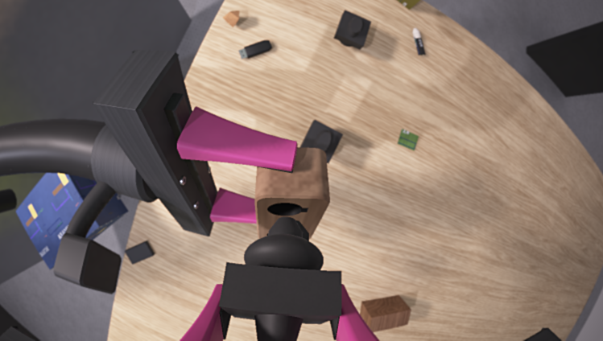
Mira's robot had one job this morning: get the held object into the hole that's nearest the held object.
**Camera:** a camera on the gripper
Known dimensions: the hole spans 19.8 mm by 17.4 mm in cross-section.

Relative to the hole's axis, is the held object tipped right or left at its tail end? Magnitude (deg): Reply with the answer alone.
left, 4°
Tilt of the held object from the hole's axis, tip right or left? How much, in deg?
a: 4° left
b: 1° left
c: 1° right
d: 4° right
d
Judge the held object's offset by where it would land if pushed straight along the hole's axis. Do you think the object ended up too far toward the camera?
Yes
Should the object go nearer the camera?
No
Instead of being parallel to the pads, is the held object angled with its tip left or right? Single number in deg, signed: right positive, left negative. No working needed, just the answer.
+4
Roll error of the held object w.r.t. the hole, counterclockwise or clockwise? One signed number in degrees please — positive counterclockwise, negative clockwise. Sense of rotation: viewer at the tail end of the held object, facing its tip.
+1
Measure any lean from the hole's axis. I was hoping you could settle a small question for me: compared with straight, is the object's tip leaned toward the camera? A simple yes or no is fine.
No
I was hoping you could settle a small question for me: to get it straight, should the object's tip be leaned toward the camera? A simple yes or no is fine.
Yes
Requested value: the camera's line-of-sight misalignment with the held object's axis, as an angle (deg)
64°
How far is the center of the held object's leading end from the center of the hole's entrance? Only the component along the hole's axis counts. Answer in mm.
9 mm
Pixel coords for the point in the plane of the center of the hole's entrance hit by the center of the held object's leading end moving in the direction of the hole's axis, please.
x=286, y=203
